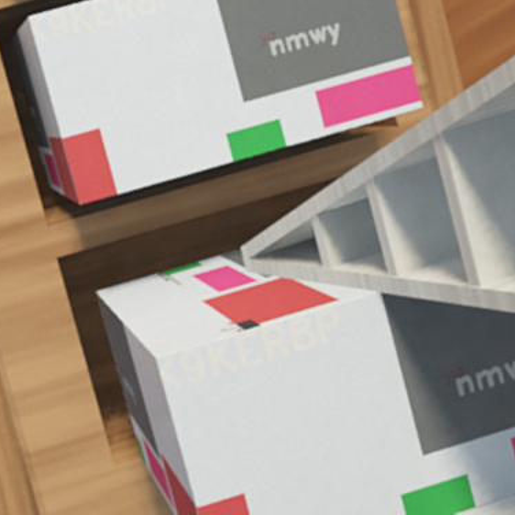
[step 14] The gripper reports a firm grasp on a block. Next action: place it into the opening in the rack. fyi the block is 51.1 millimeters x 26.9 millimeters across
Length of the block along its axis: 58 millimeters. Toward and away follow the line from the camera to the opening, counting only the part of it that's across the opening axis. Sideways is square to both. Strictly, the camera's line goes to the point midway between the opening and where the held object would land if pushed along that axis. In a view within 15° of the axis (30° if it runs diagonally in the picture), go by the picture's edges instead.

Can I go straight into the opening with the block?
Yes. It's lined up and straight, so guide it straight in.
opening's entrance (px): (261, 310)
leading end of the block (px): (277, 328)
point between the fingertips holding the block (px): (313, 350)
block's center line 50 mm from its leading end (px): (383, 393)
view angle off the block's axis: 16.7 degrees
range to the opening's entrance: 21.6 cm
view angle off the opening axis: 15.6 degrees
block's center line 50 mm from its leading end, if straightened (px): (382, 393)
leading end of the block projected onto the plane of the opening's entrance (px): (264, 320)
